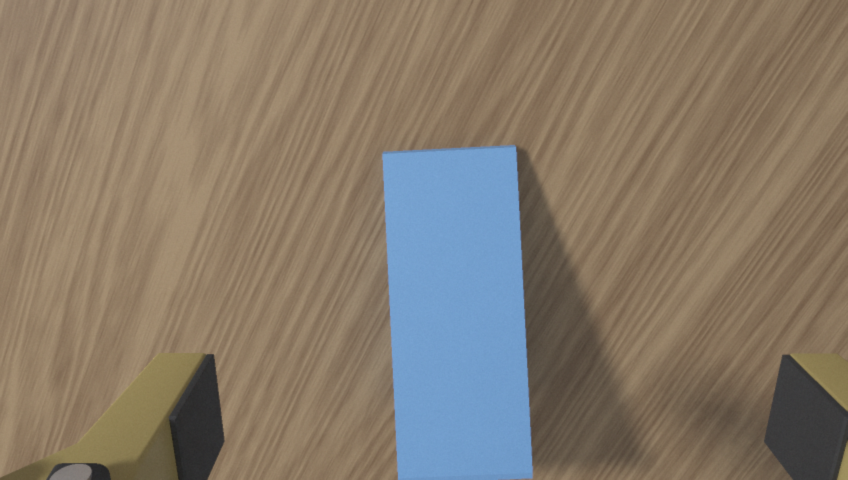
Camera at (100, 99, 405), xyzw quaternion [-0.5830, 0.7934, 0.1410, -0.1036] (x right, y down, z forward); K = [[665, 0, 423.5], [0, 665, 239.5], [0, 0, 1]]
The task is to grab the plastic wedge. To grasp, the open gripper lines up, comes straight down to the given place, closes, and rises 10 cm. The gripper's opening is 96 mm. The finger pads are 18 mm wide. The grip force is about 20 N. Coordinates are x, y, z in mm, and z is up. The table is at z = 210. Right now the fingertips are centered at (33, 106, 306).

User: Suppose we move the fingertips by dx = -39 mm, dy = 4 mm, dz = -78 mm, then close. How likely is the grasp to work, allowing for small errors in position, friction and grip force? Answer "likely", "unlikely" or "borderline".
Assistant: likely

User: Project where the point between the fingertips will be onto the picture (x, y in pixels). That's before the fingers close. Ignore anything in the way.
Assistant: (490, 358)

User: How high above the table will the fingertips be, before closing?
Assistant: 18 mm

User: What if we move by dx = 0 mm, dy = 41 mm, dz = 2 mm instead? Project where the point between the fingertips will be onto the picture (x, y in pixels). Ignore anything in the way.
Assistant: (274, 462)

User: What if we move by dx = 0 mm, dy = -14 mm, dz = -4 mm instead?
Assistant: (567, 366)

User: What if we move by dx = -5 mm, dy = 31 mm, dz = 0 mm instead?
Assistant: (336, 463)

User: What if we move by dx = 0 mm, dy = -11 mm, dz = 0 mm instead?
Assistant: (558, 381)

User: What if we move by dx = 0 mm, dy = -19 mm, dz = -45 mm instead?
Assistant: (556, 268)
